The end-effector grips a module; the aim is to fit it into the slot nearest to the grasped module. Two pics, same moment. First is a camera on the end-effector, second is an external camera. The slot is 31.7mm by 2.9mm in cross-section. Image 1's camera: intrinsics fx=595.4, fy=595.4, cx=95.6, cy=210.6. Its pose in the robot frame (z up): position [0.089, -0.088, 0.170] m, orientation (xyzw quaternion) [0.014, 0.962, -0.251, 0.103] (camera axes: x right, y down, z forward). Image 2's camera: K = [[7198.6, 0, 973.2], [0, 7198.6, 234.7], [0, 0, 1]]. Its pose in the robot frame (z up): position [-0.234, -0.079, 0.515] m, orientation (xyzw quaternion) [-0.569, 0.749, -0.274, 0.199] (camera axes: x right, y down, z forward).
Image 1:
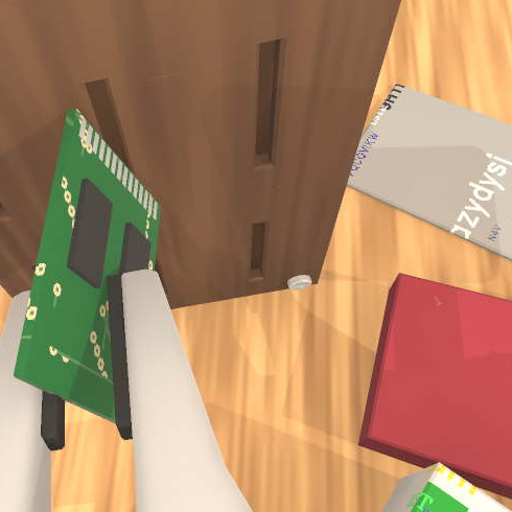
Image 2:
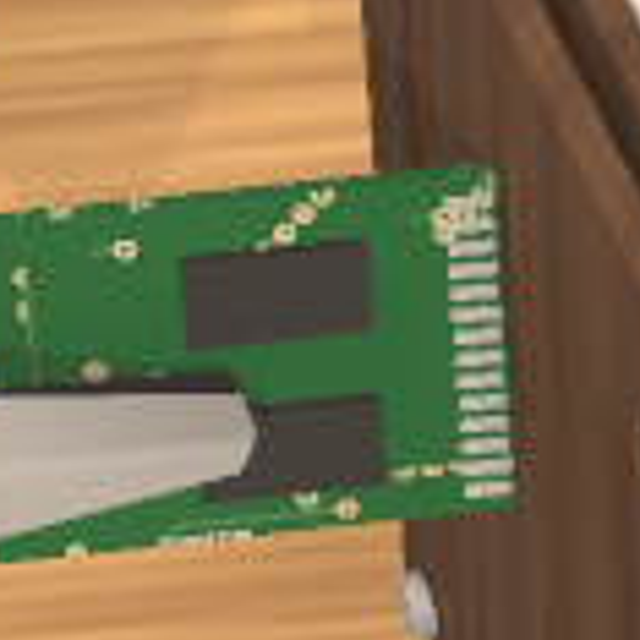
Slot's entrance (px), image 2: x=524, y=307
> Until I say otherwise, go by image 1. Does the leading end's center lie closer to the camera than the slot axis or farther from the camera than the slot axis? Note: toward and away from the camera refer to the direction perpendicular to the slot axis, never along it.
Farther
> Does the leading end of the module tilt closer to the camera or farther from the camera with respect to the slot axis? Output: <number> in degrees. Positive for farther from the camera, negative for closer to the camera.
0
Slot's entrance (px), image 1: x=114, y=146
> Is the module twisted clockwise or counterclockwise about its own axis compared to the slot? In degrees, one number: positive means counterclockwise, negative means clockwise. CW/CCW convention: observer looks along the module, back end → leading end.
18
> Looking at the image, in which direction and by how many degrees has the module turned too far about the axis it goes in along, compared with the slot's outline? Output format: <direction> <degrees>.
counterclockwise 18
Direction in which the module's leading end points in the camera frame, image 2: [0.99, -0.10, 0.13]
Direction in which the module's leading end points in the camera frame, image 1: [0.14, -0.87, 0.48]
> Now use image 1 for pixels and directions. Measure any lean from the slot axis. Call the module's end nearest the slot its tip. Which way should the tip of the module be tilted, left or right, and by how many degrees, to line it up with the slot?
Left, 14 degrees
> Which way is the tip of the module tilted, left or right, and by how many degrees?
Right, 14 degrees
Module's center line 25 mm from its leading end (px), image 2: x=176, y=371
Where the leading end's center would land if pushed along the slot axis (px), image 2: x=526, y=330
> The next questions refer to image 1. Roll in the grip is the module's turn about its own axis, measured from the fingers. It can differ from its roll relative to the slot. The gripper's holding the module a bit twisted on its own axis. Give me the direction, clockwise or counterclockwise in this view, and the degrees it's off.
Counterclockwise, 18°
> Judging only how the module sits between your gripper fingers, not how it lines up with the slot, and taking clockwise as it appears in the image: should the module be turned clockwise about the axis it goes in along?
Yes
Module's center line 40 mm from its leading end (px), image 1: x=84, y=404
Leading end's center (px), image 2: x=505, y=336
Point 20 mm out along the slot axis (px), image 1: x=130, y=253
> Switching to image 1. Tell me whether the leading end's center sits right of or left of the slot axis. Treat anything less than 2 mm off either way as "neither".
neither
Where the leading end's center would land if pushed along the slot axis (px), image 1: x=118, y=154
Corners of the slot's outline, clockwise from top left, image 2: x=509, y=159, x=523, y=187, x=537, y=450, x=524, y=423
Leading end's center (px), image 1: x=119, y=162
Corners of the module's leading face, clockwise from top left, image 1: x=67, y=109, x=76, y=107, x=160, y=205, x=153, y=206
